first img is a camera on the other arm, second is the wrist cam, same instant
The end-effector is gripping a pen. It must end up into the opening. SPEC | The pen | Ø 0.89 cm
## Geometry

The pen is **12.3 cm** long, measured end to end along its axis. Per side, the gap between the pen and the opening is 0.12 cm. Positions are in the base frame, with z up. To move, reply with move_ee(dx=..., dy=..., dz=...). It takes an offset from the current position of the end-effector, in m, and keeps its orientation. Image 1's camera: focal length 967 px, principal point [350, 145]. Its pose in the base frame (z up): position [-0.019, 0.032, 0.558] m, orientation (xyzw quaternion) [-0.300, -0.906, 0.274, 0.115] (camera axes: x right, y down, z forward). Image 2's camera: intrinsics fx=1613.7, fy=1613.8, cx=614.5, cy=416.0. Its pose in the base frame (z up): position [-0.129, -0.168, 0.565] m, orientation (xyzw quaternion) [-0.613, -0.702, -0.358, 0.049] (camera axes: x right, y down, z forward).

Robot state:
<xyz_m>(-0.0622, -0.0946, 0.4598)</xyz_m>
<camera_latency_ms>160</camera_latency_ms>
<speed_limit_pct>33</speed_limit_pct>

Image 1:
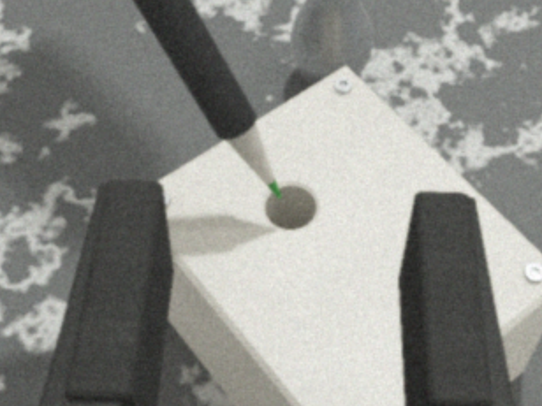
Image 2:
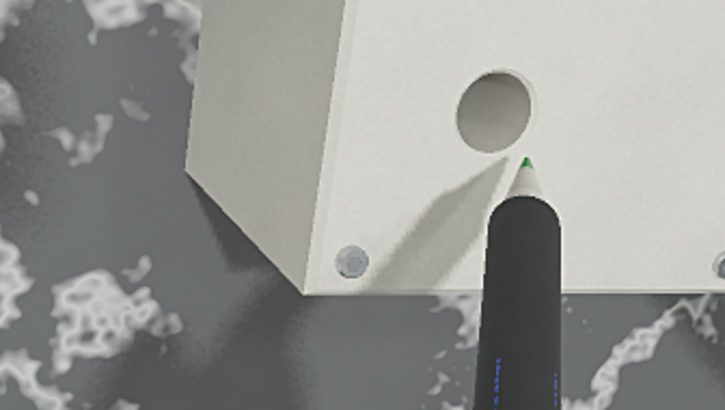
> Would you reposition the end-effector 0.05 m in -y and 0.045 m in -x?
move_ee(dx=-0.0450, dy=-0.0500, dz=0.0000)

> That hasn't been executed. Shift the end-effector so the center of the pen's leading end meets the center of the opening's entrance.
move_ee(dx=-0.0035, dy=-0.0011, dz=-0.0084)
